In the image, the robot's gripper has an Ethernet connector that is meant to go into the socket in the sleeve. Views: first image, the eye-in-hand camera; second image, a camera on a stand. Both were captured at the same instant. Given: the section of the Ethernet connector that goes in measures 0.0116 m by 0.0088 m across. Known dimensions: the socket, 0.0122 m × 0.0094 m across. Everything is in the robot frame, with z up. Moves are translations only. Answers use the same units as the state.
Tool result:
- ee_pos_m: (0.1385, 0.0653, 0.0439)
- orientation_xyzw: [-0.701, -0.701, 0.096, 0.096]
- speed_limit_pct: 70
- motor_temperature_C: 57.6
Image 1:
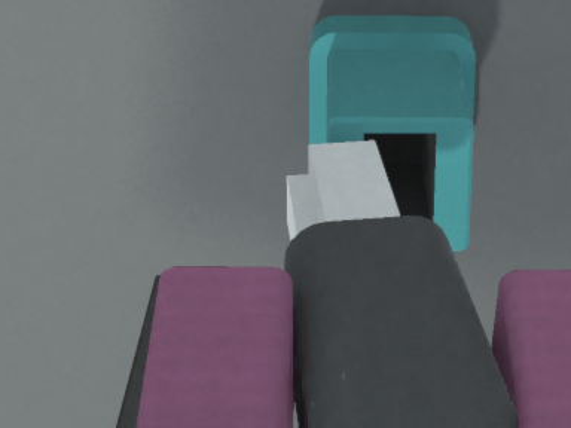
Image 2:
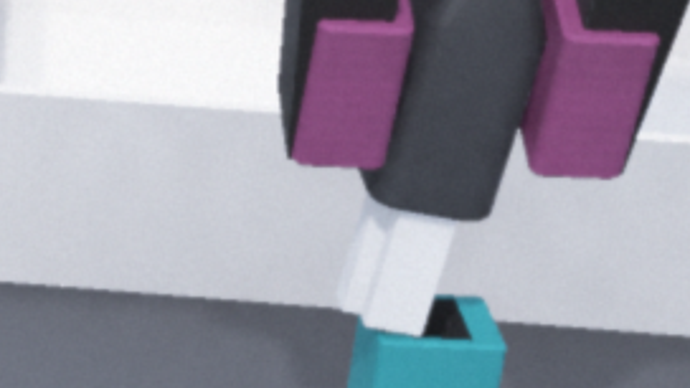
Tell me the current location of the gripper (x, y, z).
(0.1385, 0.0653, 0.0439)

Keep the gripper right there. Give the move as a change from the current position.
(0.0000, 0.0000, 0.0000)
